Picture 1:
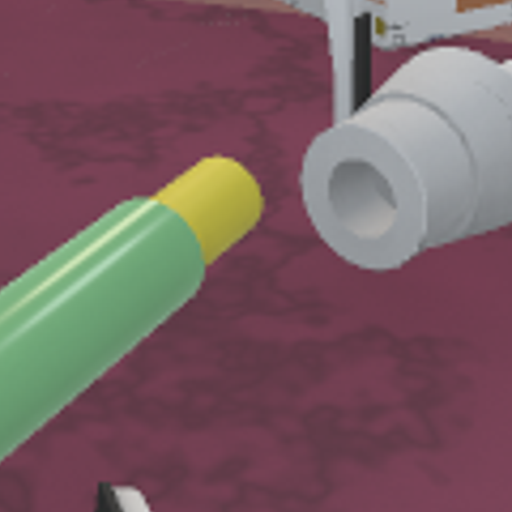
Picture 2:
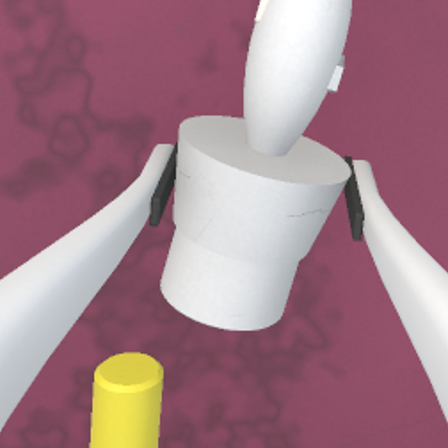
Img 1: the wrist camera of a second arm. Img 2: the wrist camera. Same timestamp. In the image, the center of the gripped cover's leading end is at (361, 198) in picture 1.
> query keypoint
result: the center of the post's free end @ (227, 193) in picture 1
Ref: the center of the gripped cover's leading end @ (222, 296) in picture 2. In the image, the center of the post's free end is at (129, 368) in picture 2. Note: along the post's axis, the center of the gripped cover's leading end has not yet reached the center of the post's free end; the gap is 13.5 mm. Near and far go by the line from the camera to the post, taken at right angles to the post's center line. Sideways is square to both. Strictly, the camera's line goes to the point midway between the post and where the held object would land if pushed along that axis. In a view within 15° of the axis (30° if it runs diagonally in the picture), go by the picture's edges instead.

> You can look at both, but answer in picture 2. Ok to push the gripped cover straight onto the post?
No. Tilt the gripped cover's tail end 11 degrees left, pivoting on its leading end. Move the gripped cover 15.5 mm left and 1.7 mm toward the camera. Then slide it straight on.

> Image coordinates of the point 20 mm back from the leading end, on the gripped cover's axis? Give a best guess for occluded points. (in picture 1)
(431, 157)

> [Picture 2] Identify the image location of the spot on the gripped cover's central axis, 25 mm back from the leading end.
(259, 171)

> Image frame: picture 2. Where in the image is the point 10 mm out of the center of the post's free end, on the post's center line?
(133, 317)

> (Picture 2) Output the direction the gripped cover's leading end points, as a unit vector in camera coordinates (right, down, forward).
[-0.29, 0.94, 0.15]

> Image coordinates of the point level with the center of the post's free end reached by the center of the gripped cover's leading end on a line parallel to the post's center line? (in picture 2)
(216, 363)

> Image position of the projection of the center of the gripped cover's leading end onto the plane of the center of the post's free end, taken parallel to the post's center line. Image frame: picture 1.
(322, 235)

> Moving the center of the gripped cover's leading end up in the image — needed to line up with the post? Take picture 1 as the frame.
Yes

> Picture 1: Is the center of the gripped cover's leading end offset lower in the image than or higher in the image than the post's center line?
Lower

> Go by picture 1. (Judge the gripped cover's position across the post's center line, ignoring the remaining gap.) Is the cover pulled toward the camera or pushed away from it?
pulled

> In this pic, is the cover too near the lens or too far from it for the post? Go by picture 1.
Too near
